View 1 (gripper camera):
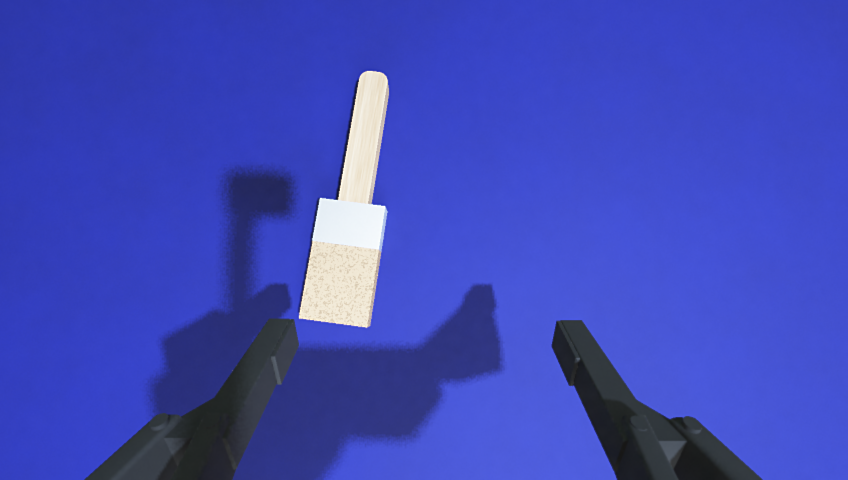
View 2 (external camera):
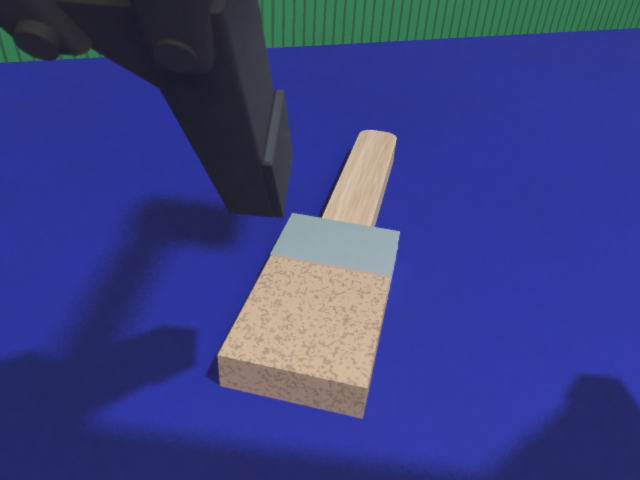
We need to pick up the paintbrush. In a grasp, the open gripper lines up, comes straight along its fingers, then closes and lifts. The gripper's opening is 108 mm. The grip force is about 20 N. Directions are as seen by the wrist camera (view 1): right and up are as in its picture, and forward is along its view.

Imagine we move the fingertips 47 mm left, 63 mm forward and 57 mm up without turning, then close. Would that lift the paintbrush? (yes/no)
yes

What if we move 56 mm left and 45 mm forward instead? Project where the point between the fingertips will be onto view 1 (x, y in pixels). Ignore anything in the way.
(322, 311)

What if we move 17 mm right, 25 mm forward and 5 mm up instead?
(459, 308)

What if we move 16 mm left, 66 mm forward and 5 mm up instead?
(398, 295)
